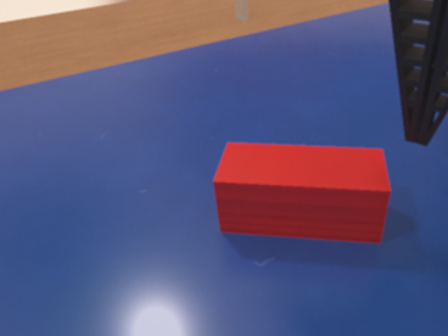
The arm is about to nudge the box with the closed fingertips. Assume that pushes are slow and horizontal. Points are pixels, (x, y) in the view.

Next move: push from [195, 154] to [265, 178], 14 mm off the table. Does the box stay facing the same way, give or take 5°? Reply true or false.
true
